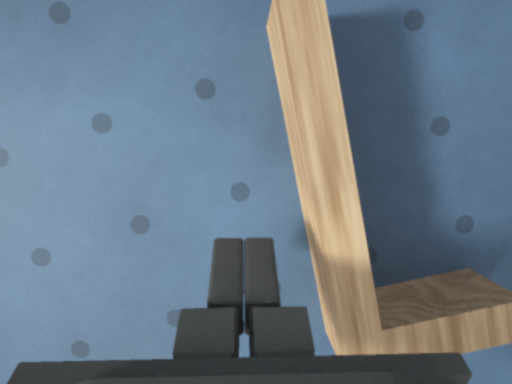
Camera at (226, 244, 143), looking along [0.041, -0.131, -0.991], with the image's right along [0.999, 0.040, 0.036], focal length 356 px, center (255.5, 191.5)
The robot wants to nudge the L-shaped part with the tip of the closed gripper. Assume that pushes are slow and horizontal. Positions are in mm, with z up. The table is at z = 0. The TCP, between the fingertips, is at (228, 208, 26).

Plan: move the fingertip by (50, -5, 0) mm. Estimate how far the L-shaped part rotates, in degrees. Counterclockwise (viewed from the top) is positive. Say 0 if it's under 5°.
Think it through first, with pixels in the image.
The push goes from (243, 253) to (386, 271).
In the image, it goes mostly right.
The center of mass is at (356, 226). Projected to the push's height, it's at (365, 232).
The push's line passes below the center of mass.
Pushing right, below the center of mass, turns it counterclockwise.
Answer: 15
